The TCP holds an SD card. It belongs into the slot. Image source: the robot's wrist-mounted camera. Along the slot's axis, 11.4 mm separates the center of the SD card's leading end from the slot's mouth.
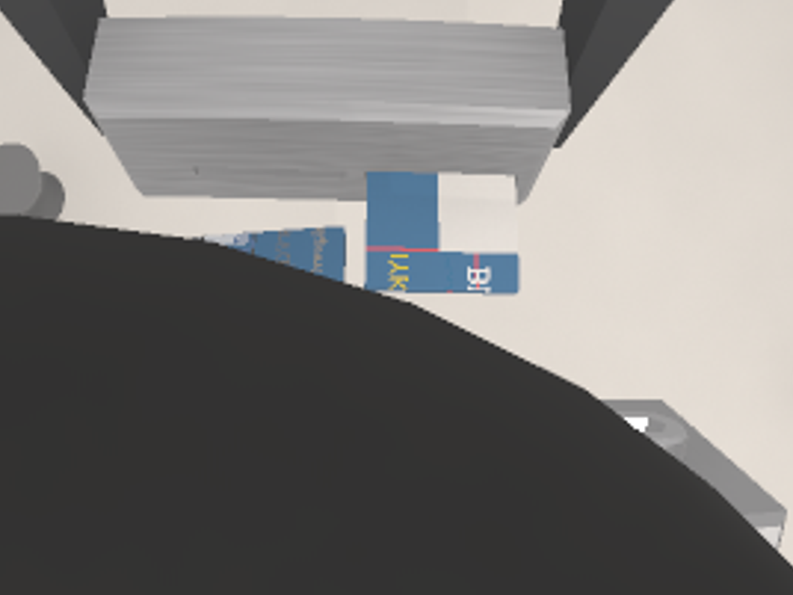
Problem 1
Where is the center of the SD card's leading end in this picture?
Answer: [268, 234]
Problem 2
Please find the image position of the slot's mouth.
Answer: [270, 172]
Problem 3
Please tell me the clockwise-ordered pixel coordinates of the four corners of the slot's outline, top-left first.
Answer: [193, 167], [347, 170], [347, 178], [196, 175]
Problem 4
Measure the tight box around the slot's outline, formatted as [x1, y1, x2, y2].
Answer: [193, 167, 347, 178]
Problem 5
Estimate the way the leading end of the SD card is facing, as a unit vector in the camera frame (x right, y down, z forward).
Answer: [-0.03, -0.76, 0.64]
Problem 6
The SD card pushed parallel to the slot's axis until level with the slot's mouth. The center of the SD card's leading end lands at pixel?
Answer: [272, 167]
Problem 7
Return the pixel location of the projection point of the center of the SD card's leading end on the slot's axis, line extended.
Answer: [265, 239]
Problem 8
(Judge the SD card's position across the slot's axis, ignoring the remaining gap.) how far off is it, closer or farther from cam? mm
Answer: closer, 2.2 mm
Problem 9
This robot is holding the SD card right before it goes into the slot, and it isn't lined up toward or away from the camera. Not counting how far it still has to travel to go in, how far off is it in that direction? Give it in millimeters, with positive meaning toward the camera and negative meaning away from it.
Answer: +2.2 mm
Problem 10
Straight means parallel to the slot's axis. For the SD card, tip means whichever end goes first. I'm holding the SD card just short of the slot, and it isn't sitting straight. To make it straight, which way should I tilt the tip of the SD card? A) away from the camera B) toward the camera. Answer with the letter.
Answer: B
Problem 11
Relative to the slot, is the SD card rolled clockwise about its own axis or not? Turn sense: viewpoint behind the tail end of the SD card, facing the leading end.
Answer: no
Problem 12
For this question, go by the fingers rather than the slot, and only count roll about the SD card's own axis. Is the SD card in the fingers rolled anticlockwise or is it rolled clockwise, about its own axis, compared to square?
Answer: anticlockwise
